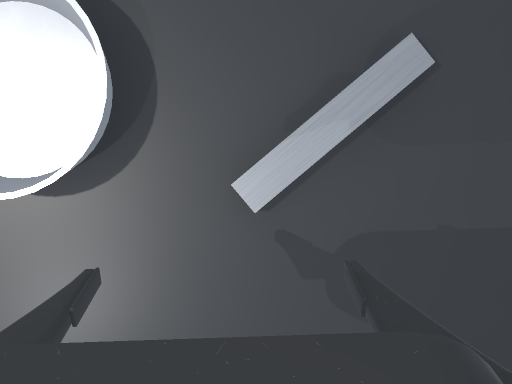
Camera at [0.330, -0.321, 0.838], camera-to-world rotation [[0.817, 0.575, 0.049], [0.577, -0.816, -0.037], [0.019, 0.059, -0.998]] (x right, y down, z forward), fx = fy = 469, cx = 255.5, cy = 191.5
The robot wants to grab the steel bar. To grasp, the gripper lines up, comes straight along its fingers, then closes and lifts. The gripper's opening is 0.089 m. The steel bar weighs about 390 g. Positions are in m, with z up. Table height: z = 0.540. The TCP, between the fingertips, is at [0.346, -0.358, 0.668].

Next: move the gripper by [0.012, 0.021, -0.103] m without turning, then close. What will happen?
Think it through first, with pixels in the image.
Open fingertips: [192, 216] and [344, 212]
Their height above the table: 0.025 m
Way in: clear.
Between the pads: nothing. They close 0.009 m short of it.
Answer: The fingers miss it, and close on air.

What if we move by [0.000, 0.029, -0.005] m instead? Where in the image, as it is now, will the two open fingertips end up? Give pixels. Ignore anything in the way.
[148, 209] and [385, 202]
